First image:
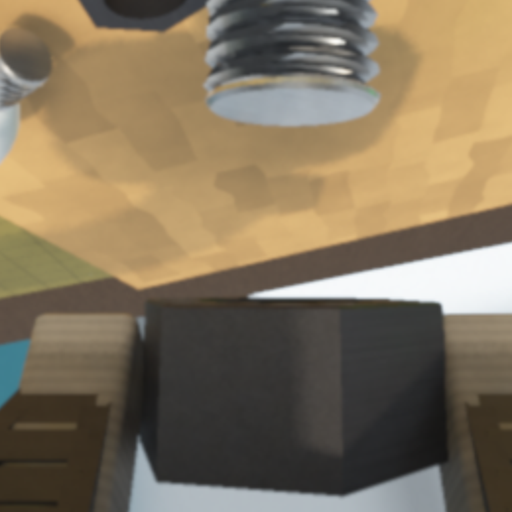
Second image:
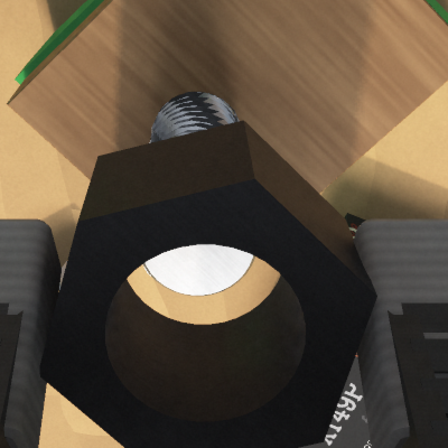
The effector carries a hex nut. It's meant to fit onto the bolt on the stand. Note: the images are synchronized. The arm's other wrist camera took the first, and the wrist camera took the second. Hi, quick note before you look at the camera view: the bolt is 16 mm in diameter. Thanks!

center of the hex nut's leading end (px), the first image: (286, 299)
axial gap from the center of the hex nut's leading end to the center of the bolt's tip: 16.9 mm
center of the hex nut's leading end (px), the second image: (203, 251)
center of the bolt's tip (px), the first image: (291, 109)
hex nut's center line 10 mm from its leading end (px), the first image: (286, 409)
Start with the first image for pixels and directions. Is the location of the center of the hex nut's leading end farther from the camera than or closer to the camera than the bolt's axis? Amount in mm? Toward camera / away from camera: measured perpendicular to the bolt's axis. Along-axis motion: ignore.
farther, 8.8 mm
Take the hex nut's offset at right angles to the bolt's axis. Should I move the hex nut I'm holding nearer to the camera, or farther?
I should move it nearer.
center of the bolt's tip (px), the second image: (197, 244)
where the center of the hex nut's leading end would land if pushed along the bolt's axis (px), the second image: (201, 179)
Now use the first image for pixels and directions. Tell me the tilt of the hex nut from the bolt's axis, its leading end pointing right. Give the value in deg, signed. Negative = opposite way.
0.0
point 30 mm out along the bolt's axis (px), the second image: (200, 421)
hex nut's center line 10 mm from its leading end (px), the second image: (204, 310)
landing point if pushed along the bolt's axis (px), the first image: (285, 128)
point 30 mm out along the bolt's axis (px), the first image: (293, 470)
